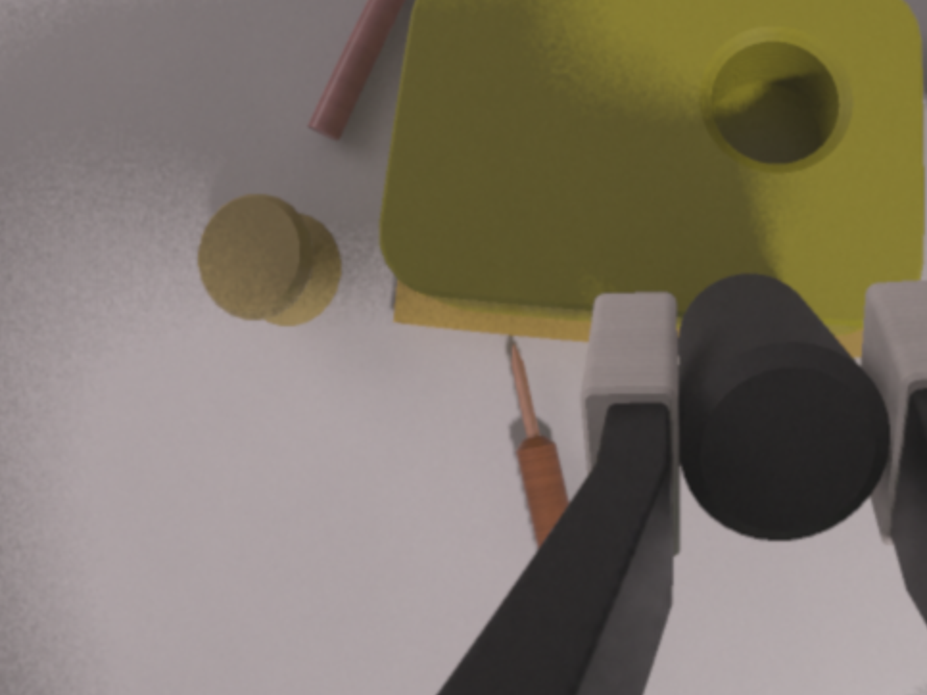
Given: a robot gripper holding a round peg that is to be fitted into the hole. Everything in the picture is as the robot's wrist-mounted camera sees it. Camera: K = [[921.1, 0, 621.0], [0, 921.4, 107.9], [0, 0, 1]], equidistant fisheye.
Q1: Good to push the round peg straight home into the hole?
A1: Not yet. Swing the round peg's top 15.3° toward the top of the picture, pivoting on its lower end. Move the round peg 6.6 mm to the right and 39.9 mm toward the top of the picture. Then slide it straight in.

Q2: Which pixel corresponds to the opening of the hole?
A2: [776, 97]

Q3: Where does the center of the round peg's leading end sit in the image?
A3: [746, 339]

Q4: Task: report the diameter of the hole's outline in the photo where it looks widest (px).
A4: 130

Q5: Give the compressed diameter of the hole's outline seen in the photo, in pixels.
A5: 123

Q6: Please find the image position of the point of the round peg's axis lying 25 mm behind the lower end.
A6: [762, 381]

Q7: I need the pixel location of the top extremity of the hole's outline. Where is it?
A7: [773, 36]

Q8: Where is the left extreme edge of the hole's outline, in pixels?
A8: [711, 99]

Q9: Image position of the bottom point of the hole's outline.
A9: [779, 161]

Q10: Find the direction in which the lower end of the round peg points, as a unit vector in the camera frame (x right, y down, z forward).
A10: [0.06, 0.04, 1.00]

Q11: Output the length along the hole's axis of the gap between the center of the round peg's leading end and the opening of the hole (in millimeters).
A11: 5.8

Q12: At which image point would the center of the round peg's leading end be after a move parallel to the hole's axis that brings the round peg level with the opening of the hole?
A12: [744, 341]

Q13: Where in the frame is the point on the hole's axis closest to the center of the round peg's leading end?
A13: [780, 86]
